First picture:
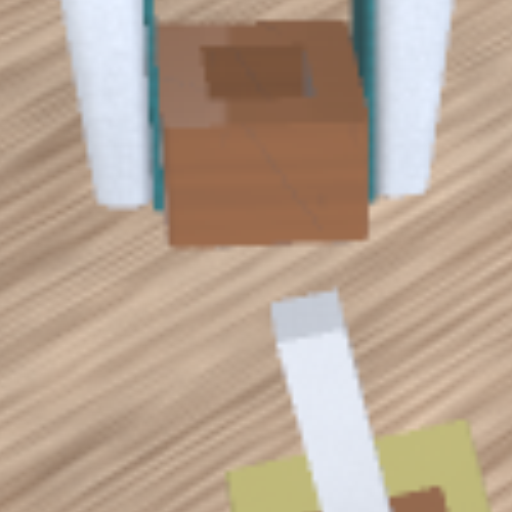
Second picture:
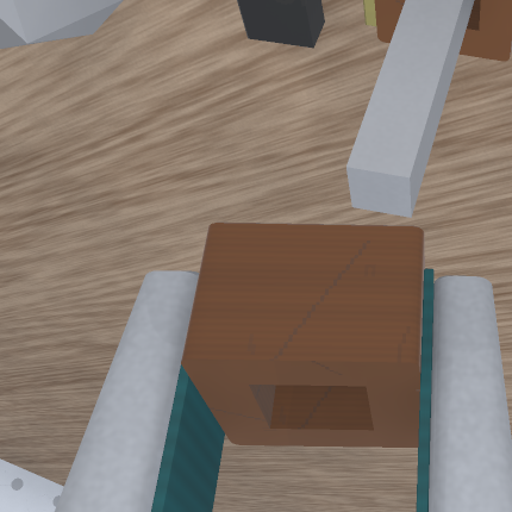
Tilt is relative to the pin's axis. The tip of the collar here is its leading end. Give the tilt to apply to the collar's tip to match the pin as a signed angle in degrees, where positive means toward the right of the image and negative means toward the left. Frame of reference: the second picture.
+11°
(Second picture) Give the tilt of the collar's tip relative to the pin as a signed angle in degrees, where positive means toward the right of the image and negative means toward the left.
-11°
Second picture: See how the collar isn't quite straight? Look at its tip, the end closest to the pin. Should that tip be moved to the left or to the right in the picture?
Right
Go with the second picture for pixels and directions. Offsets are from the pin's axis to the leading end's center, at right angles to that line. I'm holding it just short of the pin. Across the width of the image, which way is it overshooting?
To the left.
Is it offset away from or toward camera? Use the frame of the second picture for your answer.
Toward
